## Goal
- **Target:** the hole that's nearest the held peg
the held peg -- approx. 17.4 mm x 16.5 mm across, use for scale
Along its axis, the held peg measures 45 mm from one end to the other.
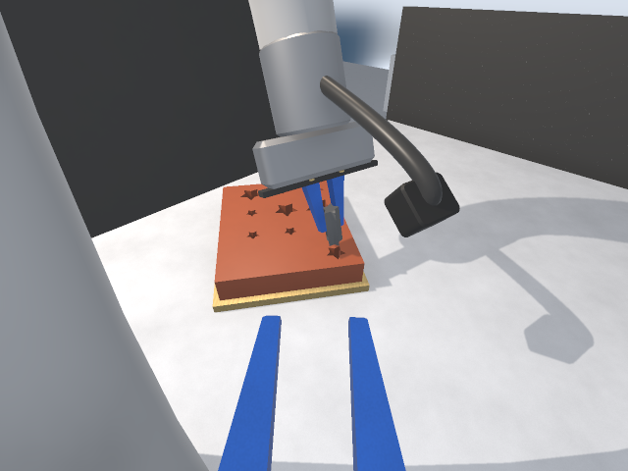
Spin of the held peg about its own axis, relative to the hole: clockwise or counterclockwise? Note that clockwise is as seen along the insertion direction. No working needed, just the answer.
counterclockwise
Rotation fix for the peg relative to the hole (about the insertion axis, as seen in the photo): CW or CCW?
CW
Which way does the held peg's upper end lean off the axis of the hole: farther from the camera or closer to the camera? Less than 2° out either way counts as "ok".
closer
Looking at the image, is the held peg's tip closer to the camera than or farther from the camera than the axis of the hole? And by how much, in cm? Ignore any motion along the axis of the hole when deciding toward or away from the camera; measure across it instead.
0.7 cm farther
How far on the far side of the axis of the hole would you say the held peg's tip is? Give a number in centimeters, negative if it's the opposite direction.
0.7
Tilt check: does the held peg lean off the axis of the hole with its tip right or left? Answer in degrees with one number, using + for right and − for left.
8
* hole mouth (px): (335, 252)
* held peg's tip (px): (334, 241)
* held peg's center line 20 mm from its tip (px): (332, 227)
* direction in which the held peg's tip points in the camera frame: [0.15, 0.73, 0.67]
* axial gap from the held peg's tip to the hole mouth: 1.0 cm
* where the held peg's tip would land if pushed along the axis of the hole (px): (334, 248)
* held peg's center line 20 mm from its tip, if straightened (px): (335, 226)
